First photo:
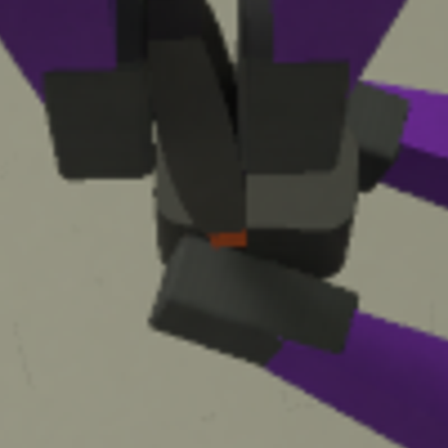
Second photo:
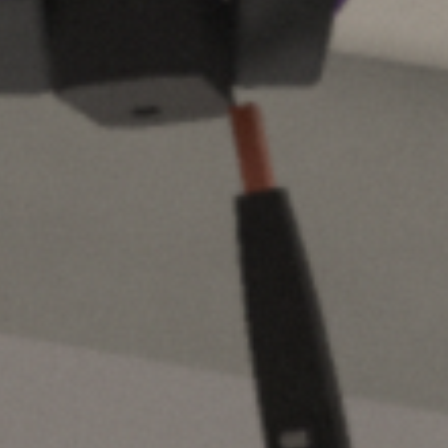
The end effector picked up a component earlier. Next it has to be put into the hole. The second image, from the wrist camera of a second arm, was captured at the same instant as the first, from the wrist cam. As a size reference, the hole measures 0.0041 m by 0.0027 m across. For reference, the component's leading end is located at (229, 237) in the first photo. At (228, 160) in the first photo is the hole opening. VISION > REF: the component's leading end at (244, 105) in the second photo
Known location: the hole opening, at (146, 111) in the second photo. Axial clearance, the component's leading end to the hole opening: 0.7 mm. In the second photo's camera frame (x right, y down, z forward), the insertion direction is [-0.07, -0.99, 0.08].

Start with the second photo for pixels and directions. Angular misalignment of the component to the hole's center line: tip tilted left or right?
Left
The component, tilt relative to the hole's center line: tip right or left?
Left
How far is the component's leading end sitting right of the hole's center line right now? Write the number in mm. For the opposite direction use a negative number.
9
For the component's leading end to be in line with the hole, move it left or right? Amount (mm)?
Left, 9 mm
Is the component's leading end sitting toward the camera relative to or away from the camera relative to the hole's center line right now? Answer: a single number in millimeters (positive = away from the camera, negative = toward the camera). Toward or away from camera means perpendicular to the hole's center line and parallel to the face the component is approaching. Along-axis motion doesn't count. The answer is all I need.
-2
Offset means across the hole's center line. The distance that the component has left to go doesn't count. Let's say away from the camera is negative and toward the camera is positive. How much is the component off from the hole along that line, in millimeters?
+2 mm
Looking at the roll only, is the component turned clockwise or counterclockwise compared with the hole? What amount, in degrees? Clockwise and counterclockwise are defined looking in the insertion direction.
Can't tell exactly from this view: somewhere between 5° clockwise and 27° counterclockwise. A closer look or another angle would help.
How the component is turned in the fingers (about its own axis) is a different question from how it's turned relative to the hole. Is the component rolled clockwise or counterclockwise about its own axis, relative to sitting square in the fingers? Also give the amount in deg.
Can't tell exactly from this view: probably between 12° clockwise and 20° counterclockwise. A closer look or another angle would help.
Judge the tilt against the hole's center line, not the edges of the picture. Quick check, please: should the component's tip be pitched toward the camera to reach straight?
No
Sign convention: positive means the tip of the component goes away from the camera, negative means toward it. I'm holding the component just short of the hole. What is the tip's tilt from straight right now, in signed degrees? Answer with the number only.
-3
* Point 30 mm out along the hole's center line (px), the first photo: (230, 26)
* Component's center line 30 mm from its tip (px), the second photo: (305, 428)
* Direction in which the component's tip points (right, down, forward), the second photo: [-0.18, -0.98, 0.03]
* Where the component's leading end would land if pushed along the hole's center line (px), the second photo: (243, 98)
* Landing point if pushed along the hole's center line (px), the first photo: (229, 239)
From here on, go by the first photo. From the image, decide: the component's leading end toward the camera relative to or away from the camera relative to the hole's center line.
Toward
